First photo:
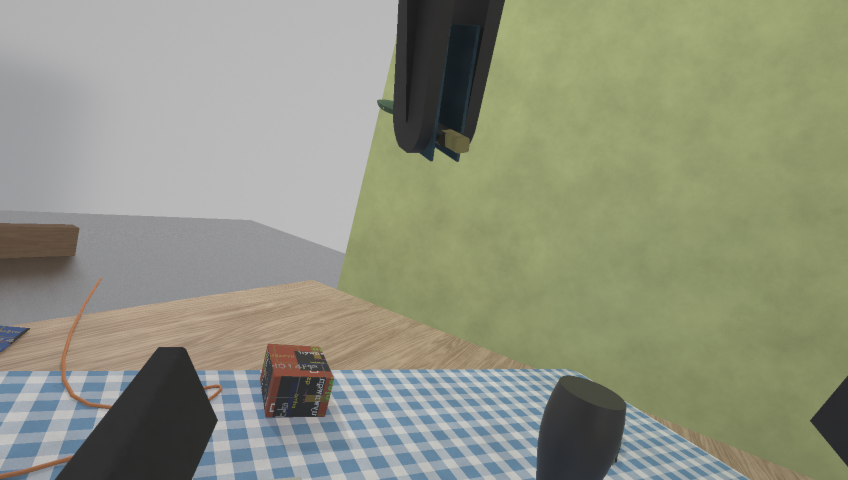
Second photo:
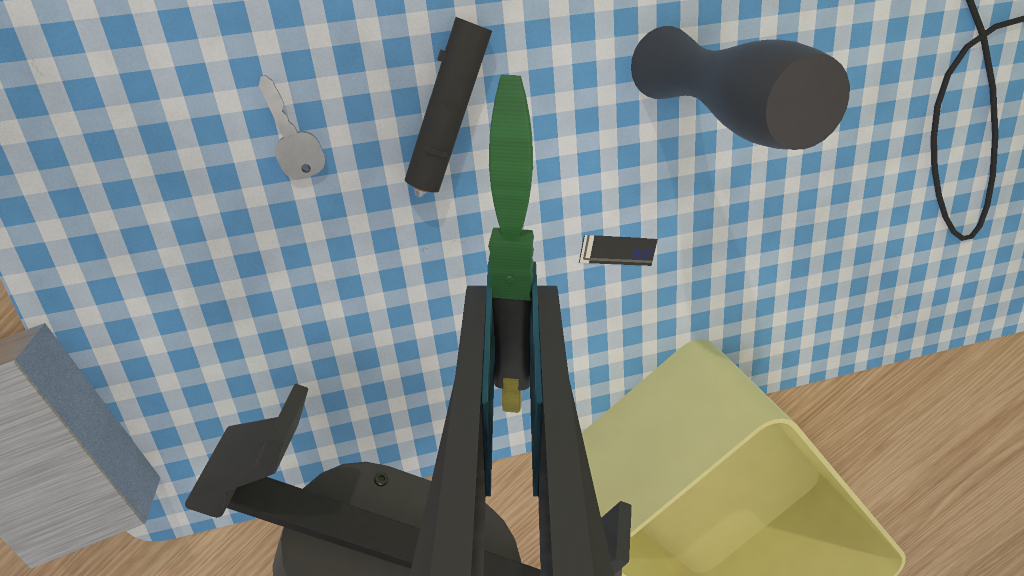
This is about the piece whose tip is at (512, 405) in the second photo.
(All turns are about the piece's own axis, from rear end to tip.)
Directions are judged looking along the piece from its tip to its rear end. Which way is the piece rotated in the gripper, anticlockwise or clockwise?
Anticlockwise
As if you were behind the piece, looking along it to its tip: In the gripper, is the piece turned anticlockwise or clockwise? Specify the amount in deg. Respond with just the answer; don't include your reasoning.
Clockwise, 7°
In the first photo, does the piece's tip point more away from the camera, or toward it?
Toward
